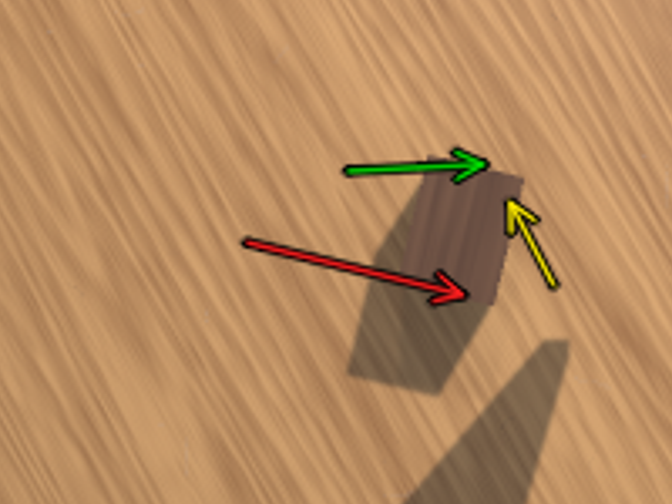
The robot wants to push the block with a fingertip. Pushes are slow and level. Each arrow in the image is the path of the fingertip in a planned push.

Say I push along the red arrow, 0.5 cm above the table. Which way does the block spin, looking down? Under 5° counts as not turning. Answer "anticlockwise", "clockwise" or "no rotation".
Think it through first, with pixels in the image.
The push goes from (246, 242) to (462, 294).
In the image, it goes mostly right.
The center of mass is at (461, 232).
The push's line passes below the center of mass.
Pushing right, below the center of mass, turns it counterclockwise.
Answer: anticlockwise
